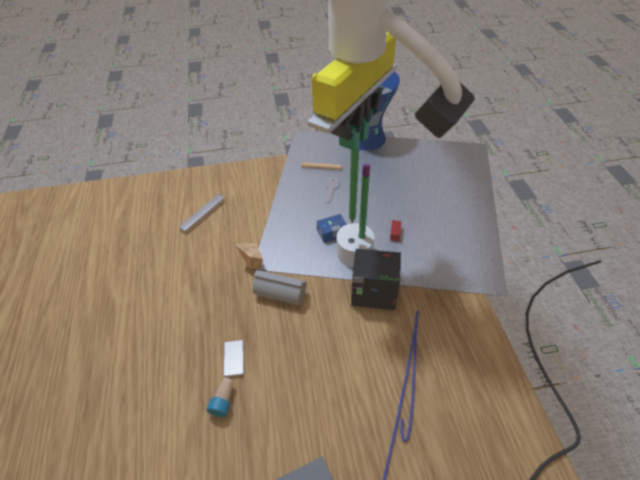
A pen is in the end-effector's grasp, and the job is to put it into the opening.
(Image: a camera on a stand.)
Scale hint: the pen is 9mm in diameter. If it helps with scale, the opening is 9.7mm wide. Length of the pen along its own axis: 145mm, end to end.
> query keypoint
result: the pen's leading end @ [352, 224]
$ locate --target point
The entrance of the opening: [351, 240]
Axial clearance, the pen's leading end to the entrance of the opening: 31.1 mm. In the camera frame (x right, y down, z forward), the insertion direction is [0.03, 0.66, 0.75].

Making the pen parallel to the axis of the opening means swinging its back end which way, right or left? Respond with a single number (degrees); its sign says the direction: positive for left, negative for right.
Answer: 0

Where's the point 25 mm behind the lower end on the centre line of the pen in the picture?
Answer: [352, 209]

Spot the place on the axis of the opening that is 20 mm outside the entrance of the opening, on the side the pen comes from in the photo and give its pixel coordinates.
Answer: [351, 230]

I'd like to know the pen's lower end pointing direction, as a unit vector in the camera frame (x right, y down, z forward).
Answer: [0.03, 0.66, 0.75]

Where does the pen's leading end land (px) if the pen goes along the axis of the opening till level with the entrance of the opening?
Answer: [351, 240]
